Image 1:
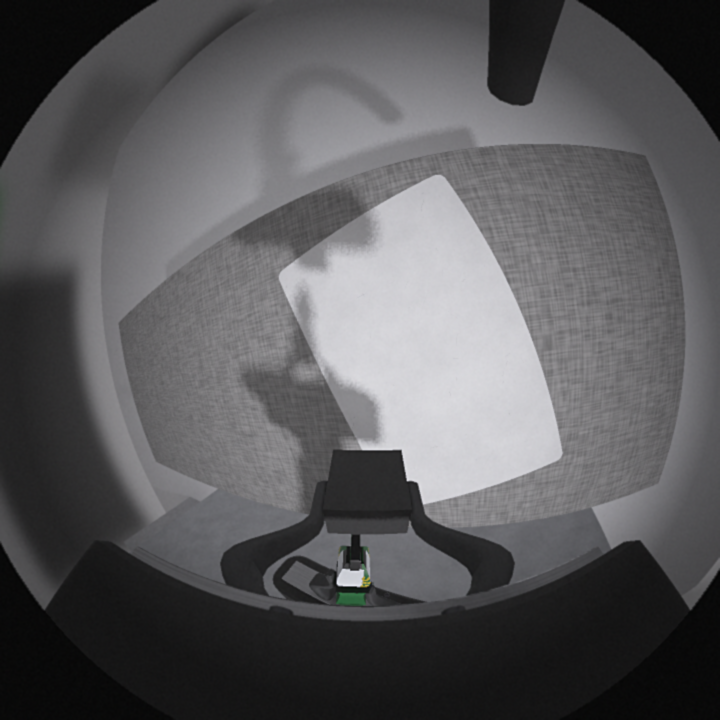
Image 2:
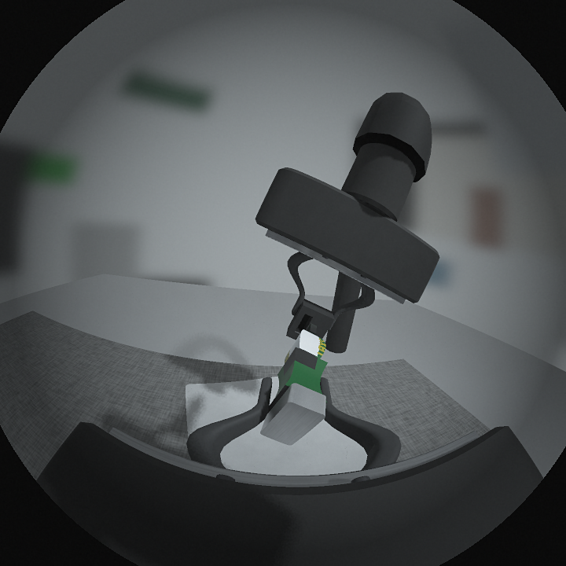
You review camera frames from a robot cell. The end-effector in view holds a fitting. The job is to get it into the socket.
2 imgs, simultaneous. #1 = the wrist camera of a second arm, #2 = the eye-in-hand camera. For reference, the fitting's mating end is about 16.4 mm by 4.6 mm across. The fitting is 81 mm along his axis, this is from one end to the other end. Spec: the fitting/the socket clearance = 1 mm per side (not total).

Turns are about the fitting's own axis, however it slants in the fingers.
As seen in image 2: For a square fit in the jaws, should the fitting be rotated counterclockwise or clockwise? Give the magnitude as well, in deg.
27° counterclockwise
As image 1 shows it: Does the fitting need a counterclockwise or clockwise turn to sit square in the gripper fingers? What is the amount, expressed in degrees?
27° clockwise
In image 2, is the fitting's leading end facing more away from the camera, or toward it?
Away
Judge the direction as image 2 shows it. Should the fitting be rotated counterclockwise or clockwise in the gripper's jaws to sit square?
Counterclockwise
